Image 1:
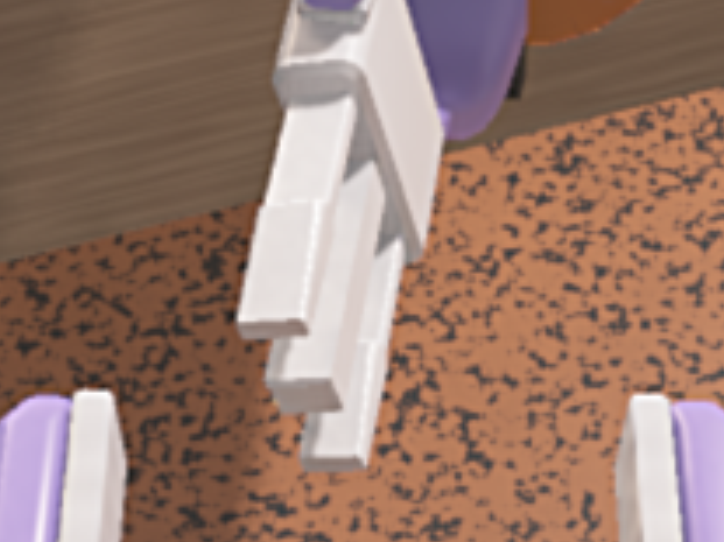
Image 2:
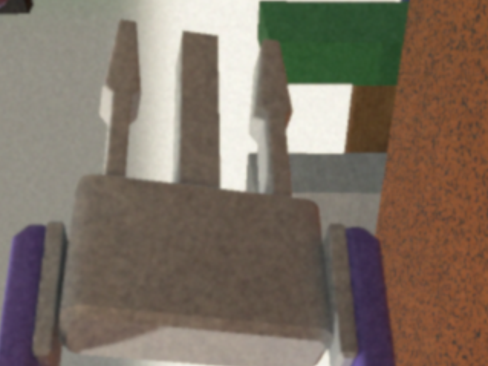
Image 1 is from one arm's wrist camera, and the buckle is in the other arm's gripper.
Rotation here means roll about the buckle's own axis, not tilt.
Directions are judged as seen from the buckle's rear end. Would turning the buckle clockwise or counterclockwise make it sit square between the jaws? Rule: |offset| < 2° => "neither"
counterclockwise
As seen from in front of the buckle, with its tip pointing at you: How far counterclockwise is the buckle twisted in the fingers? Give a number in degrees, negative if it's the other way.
10
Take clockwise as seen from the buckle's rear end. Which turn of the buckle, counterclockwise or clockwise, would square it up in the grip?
counterclockwise
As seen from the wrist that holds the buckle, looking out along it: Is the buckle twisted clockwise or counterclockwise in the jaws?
clockwise
